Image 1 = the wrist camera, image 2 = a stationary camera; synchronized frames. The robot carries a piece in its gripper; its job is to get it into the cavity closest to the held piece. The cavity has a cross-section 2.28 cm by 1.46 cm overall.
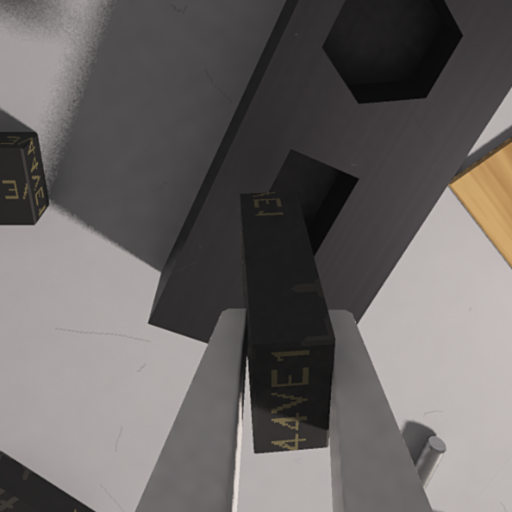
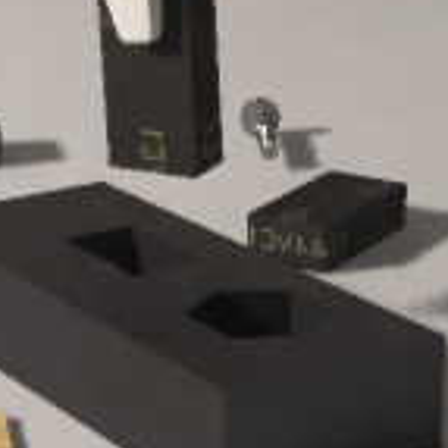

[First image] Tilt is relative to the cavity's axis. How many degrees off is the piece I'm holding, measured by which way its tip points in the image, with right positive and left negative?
-3°
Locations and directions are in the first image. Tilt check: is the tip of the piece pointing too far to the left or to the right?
left
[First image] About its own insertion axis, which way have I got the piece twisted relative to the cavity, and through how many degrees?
Counterclockwise, through 25 degrees.
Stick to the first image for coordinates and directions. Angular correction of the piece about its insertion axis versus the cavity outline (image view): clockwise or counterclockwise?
clockwise
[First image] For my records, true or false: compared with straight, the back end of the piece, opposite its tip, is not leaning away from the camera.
False
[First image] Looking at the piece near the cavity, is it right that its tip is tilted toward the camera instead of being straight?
Yes
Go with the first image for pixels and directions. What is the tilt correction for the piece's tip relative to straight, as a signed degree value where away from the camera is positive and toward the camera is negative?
+2°
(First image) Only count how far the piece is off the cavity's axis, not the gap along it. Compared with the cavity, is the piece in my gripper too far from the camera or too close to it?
It's too close to the camera.
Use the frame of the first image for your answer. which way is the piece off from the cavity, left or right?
left
